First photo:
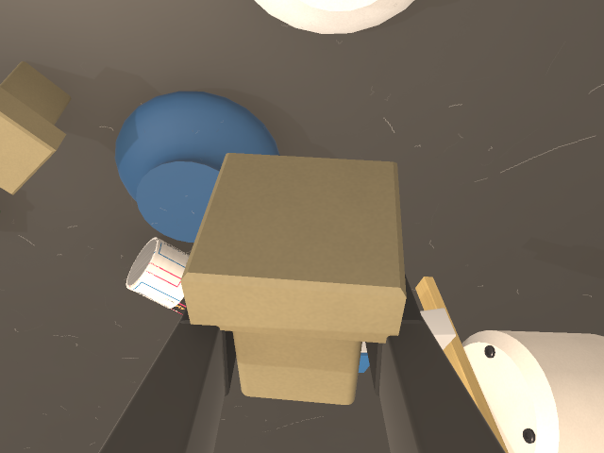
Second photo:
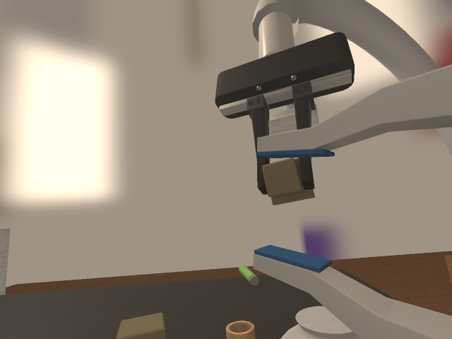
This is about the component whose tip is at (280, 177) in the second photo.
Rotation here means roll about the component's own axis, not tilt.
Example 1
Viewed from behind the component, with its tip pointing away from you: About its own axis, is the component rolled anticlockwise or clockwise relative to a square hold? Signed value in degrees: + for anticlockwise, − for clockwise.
-5
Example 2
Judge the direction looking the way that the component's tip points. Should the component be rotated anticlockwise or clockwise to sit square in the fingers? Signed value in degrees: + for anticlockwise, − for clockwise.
5
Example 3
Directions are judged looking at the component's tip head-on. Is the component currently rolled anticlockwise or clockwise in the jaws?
anticlockwise
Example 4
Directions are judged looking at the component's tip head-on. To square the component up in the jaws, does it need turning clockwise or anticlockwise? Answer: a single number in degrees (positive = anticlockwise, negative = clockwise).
-5
